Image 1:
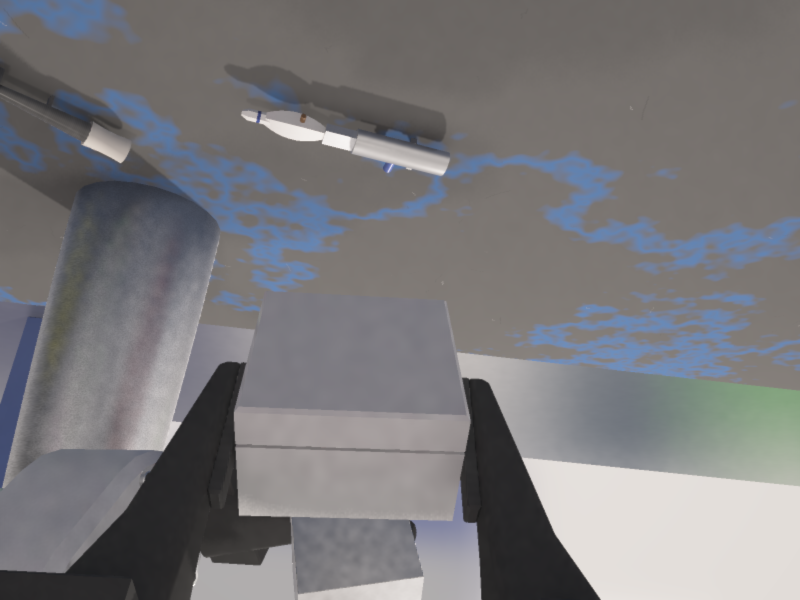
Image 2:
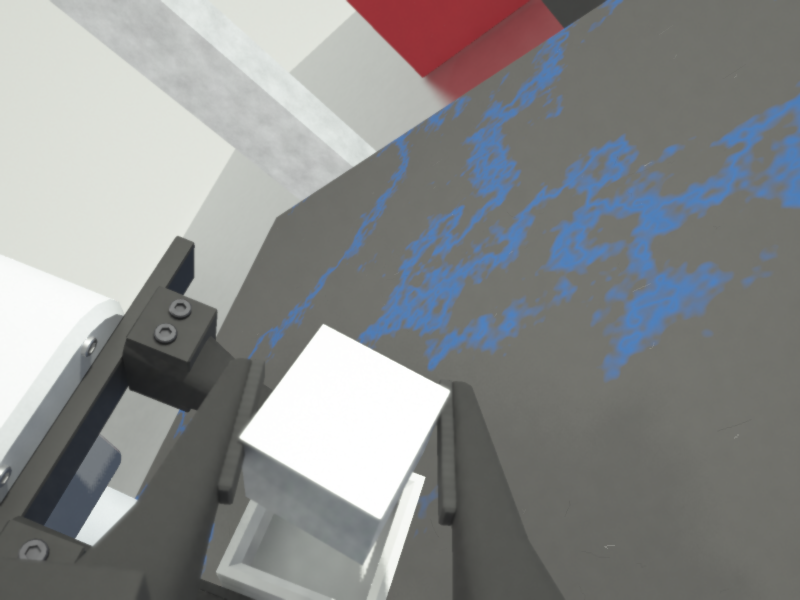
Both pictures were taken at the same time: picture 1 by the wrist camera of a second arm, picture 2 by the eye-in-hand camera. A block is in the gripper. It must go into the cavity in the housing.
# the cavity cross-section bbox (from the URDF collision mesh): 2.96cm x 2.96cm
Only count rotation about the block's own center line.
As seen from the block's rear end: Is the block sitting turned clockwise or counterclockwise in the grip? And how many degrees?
24 deg clockwise
